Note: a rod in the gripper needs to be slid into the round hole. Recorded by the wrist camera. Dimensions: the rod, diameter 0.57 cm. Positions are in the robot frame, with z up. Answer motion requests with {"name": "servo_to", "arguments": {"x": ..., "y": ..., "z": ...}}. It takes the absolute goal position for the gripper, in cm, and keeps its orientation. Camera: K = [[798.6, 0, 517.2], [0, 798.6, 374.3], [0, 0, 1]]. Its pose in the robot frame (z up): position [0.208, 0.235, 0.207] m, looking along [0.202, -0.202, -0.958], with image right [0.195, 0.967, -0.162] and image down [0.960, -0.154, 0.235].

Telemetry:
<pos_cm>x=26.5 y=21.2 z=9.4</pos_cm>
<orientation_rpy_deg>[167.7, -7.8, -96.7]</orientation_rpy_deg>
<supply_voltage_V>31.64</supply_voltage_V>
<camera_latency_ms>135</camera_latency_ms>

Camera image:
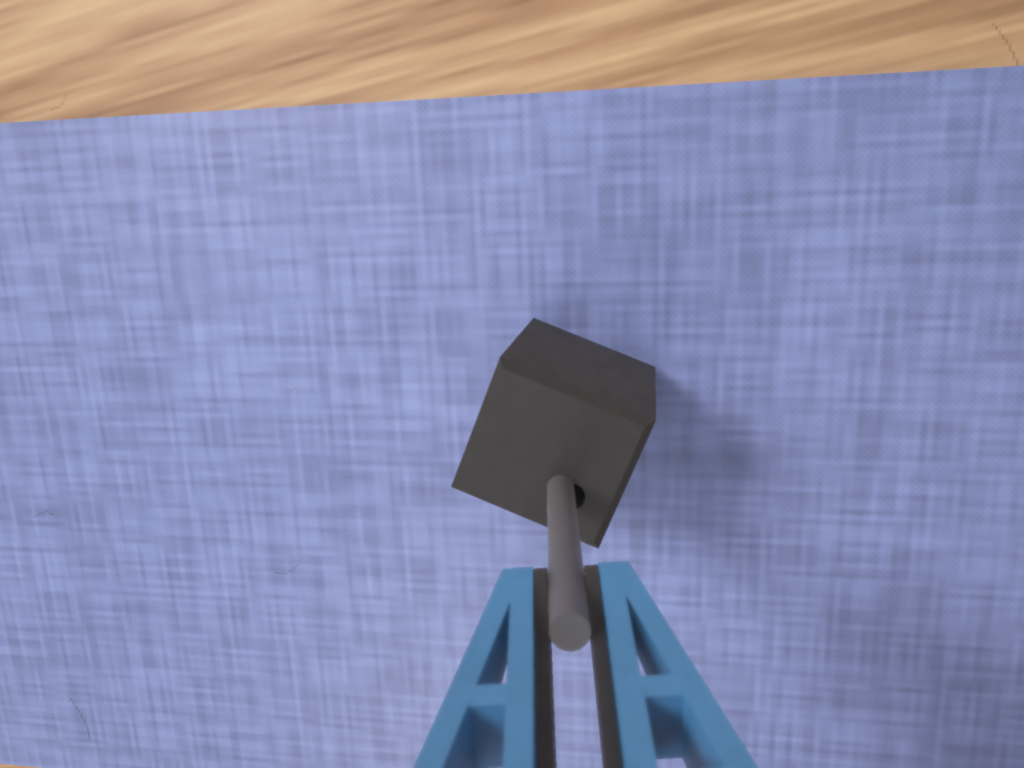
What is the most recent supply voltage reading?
31.64 V
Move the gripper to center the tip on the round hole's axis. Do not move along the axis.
{"name": "servo_to", "arguments": {"x": 26.7, "y": 21.4, "z": 9.4}}
